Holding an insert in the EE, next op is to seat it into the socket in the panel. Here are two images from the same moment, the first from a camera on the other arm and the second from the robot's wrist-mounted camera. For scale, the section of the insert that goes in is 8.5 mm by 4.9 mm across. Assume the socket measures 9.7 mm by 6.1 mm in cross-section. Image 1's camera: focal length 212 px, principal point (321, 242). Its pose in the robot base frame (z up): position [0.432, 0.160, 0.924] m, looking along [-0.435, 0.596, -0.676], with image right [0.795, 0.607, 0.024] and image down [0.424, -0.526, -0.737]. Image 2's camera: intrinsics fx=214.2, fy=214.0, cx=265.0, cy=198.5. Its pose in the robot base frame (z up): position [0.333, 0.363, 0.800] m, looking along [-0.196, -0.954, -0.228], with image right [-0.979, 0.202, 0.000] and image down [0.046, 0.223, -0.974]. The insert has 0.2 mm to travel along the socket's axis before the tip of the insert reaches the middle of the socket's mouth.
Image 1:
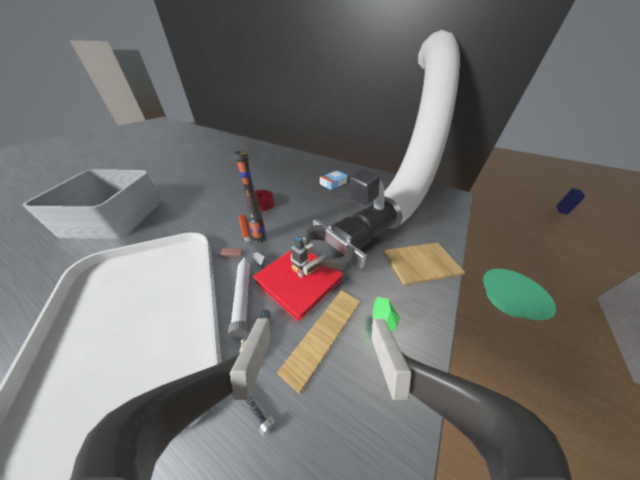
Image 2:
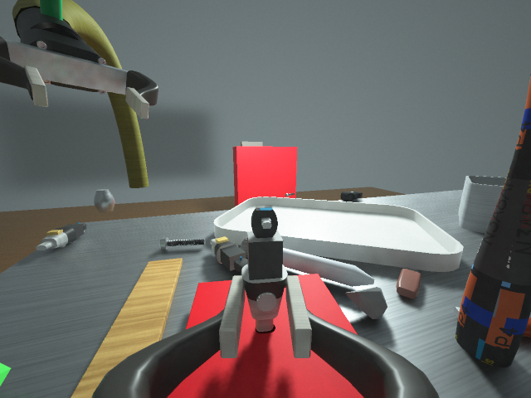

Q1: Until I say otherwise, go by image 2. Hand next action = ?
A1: It's lined up and straight, so guide it straight in.
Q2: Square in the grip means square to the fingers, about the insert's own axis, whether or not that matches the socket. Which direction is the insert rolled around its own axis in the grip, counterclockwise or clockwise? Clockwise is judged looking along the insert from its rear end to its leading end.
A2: Counterclockwise
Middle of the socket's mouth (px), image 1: (301, 274)
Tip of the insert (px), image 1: (301, 275)
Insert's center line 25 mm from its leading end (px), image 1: (300, 261)
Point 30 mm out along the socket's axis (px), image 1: (299, 258)
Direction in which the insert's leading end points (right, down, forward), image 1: [-0.02, 0.74, 0.68]
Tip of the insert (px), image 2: (264, 327)
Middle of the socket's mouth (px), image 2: (265, 328)
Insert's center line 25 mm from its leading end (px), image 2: (264, 280)
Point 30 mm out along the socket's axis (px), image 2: (265, 271)
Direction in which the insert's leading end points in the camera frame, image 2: [0.00, 0.97, 0.23]
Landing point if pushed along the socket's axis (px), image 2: (264, 327)
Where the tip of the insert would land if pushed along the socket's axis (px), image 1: (301, 275)
